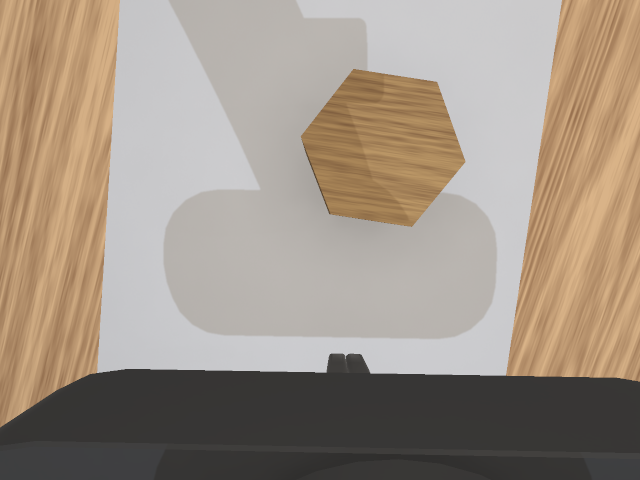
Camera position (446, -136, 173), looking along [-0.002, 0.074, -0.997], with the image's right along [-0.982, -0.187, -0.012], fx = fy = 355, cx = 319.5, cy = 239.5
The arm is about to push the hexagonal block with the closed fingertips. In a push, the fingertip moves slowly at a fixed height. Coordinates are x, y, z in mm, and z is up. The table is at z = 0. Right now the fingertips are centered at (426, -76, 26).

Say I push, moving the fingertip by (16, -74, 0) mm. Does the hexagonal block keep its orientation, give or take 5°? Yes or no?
No

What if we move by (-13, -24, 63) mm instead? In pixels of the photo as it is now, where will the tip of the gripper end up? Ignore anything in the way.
(433, 385)

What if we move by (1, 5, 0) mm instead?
(342, 371)
